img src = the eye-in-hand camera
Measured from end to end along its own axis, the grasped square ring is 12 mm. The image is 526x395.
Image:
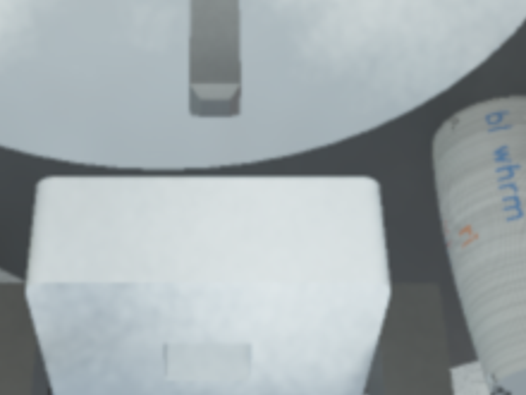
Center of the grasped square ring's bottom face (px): [207, 262]
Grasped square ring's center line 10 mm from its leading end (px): [208, 348]
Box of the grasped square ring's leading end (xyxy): [35, 175, 380, 331]
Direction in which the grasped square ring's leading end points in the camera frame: [0.00, -0.80, 0.60]
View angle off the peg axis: 52°
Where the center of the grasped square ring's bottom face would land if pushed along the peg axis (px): [207, 103]
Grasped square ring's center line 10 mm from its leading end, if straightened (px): [207, 348]
